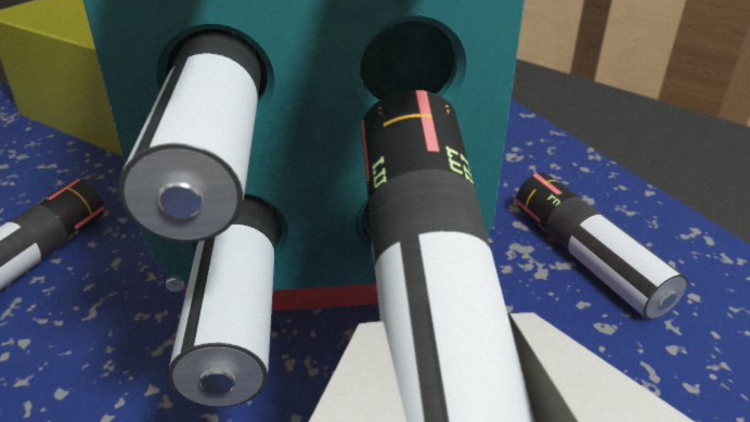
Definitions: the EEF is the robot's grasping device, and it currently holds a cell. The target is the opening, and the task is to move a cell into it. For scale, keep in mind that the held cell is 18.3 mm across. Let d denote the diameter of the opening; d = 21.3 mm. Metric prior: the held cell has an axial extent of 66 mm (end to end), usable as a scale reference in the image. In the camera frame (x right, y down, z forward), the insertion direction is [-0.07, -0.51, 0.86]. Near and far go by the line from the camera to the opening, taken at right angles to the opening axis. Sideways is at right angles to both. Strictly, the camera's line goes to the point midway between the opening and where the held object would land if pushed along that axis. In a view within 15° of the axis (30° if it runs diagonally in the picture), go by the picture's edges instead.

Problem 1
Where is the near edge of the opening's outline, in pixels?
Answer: [394, 27]

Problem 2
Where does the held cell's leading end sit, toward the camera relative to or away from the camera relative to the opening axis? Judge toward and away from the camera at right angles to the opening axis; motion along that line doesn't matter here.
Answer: away

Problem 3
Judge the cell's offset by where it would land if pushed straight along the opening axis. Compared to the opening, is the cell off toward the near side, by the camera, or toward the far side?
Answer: Toward the far side, 1.9 mm.

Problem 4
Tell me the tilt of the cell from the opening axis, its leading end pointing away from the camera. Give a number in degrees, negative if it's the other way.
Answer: -16

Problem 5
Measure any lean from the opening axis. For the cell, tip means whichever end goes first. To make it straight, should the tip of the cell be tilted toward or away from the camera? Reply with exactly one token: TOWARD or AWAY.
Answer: AWAY

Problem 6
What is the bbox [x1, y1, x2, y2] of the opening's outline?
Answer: [361, 23, 458, 114]

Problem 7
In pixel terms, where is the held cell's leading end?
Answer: [408, 124]

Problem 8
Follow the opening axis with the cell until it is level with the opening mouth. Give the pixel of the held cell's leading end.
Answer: [395, 85]

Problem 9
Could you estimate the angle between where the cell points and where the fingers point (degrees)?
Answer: 22°

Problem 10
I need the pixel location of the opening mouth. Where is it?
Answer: [410, 71]

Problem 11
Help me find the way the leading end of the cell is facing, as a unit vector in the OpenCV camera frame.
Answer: [-0.06, -0.74, 0.67]

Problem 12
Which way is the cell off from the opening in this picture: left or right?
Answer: left

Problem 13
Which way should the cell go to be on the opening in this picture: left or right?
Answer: right

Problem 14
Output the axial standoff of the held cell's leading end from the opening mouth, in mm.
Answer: 17.8 mm

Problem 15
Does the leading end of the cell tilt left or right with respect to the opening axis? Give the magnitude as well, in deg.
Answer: right, 7°

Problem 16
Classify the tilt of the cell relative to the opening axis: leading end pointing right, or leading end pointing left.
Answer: right

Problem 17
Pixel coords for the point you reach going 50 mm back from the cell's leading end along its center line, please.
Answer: [455, 389]
